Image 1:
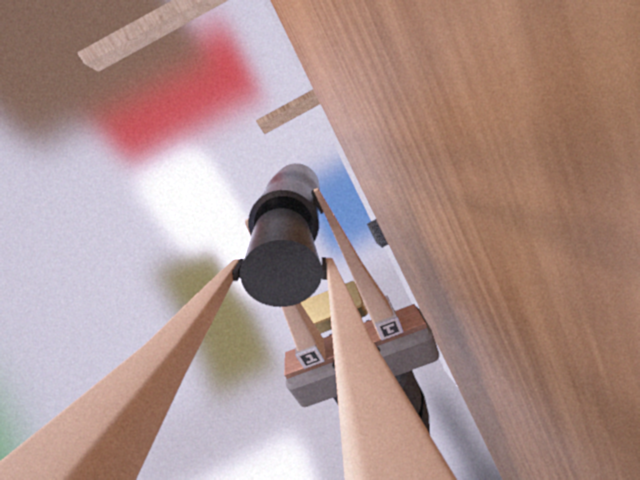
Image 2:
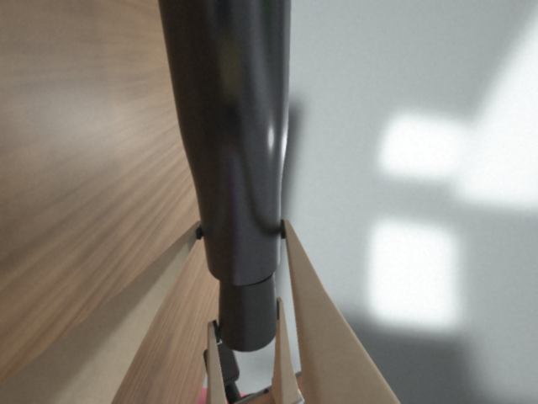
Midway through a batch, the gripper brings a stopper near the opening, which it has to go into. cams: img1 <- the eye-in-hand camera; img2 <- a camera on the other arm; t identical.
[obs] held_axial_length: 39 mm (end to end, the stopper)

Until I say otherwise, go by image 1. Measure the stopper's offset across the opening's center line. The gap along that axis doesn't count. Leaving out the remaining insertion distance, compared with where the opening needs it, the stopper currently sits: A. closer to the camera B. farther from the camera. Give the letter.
B
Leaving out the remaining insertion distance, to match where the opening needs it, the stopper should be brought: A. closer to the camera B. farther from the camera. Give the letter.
A
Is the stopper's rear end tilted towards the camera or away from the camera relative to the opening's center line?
Away
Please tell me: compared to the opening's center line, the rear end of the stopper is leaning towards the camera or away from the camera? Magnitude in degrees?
7° away
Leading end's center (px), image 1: (282, 233)
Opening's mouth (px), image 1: (283, 225)
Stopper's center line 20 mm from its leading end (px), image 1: (282, 252)
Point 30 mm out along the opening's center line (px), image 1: (277, 243)
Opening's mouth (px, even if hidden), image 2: (244, 258)
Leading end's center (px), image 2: (247, 269)
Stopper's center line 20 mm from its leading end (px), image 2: (247, 299)
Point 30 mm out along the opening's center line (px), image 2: (246, 296)
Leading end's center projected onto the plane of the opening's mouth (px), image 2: (246, 261)
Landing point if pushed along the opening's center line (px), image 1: (283, 230)
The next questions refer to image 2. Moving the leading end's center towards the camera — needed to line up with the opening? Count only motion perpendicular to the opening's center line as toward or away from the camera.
No
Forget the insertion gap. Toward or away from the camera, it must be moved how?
Away from the camera
